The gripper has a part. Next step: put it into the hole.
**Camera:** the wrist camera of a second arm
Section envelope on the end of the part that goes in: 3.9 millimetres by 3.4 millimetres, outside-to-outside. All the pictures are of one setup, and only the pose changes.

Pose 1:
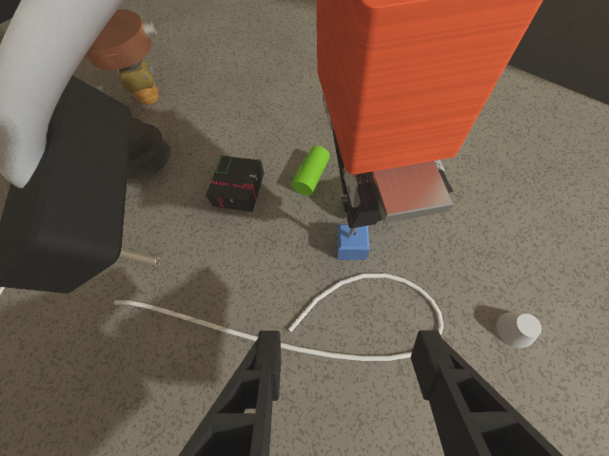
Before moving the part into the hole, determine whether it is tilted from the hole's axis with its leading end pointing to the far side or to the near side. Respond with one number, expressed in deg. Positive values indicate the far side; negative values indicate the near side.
-2
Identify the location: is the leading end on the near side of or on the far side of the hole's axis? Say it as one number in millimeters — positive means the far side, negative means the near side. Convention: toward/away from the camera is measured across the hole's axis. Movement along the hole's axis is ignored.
-3.5
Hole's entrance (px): (352, 232)
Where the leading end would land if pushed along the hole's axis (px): (349, 236)

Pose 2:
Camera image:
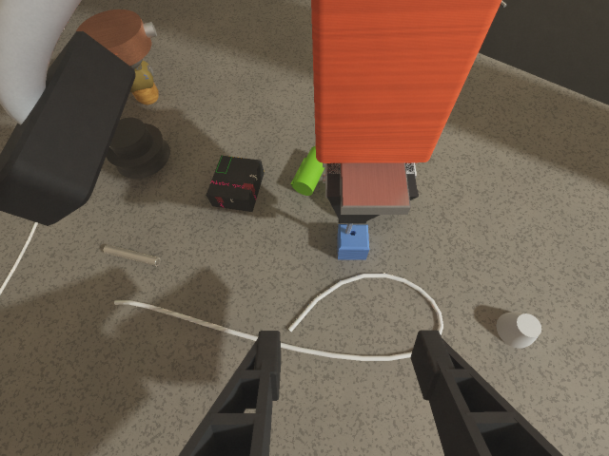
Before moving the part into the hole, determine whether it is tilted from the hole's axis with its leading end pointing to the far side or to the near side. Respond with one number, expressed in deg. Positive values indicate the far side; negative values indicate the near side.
1
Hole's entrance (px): (352, 232)
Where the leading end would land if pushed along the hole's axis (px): (347, 232)

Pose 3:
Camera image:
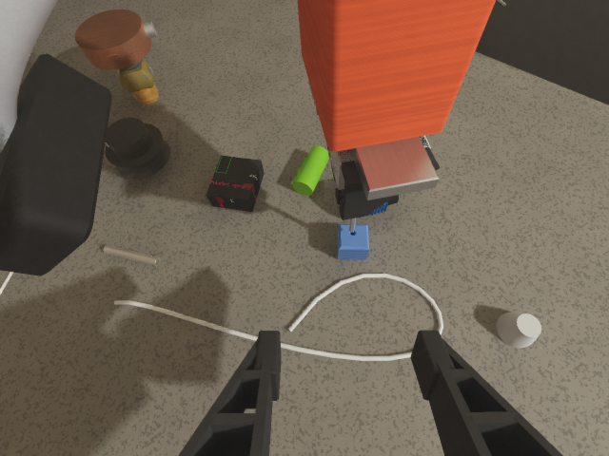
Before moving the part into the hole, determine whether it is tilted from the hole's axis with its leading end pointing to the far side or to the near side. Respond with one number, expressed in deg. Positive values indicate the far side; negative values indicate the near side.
-1
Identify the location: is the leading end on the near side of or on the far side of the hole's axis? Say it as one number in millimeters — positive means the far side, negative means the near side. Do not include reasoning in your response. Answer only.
-1.5
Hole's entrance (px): (352, 232)
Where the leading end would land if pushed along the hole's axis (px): (351, 234)

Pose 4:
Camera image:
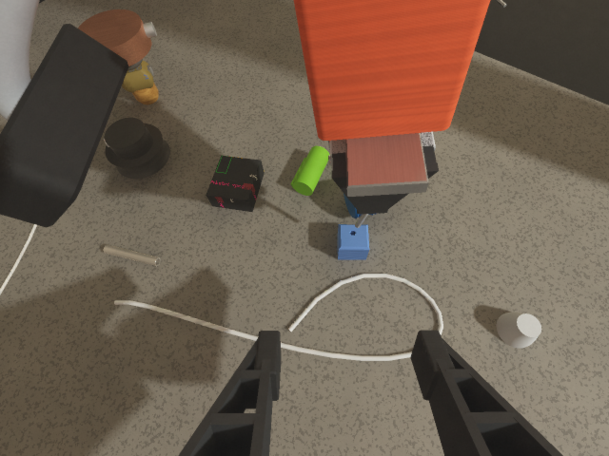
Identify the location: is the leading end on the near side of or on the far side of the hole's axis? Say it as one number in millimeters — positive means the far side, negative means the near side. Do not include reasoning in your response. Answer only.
-2.7
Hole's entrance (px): (352, 232)
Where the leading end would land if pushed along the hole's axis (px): (355, 236)

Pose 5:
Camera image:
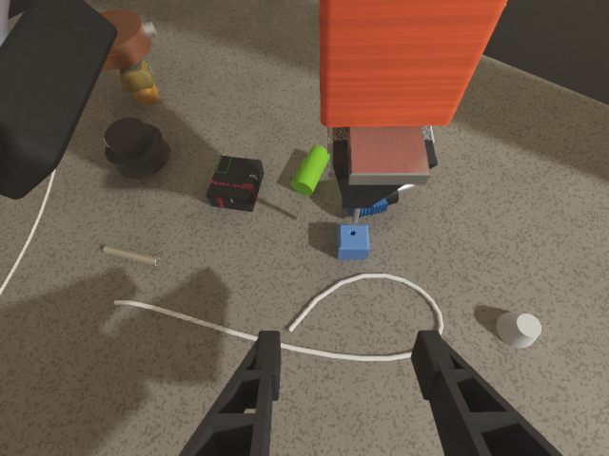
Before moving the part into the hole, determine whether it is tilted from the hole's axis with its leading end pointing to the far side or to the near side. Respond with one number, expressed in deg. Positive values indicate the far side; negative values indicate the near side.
0
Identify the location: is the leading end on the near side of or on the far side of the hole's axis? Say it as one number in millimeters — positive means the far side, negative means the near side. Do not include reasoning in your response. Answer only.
0.0
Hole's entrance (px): (352, 232)
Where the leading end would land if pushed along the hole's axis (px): (352, 232)

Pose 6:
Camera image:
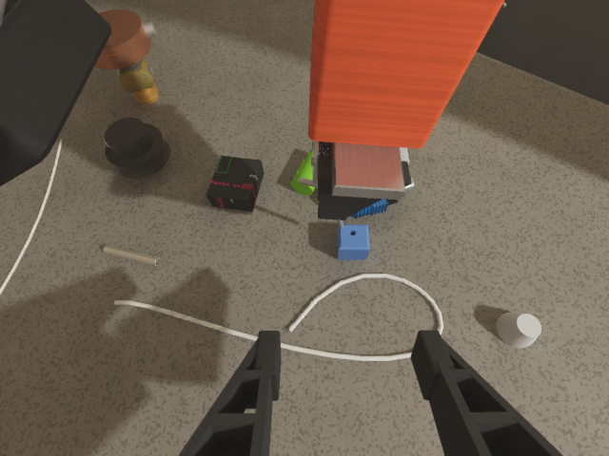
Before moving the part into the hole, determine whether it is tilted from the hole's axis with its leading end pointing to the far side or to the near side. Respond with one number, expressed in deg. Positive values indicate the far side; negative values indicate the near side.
5
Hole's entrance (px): (352, 232)
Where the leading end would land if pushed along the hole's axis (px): (341, 231)

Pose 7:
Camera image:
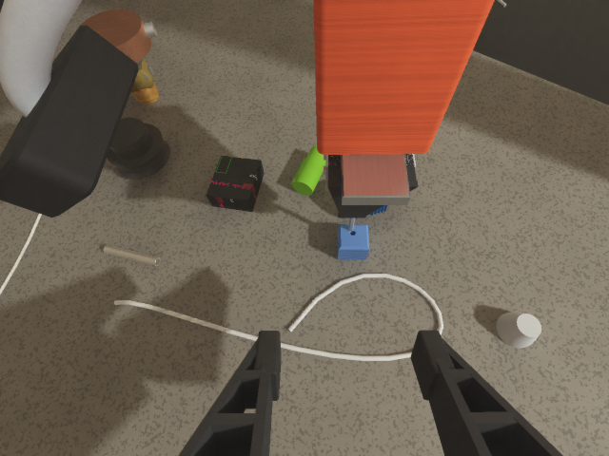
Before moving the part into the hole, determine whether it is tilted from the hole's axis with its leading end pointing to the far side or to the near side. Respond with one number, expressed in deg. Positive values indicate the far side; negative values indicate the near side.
0
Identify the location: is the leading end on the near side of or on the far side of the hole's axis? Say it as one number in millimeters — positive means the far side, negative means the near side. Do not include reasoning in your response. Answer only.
2.7
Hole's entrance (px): (352, 232)
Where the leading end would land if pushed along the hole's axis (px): (350, 229)

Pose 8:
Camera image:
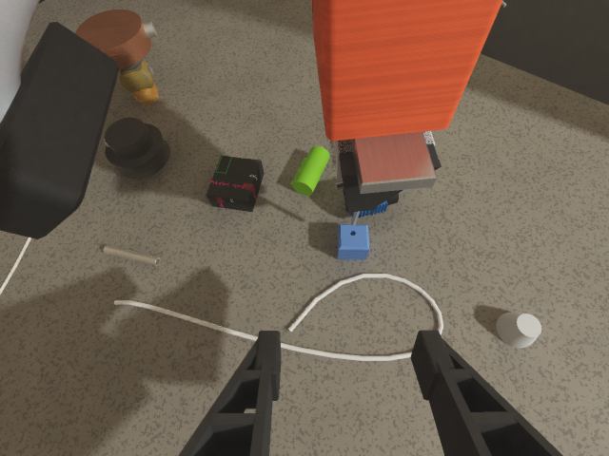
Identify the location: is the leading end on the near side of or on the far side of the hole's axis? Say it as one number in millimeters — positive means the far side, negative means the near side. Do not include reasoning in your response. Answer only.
1.3
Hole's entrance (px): (352, 232)
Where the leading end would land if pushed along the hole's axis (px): (351, 231)
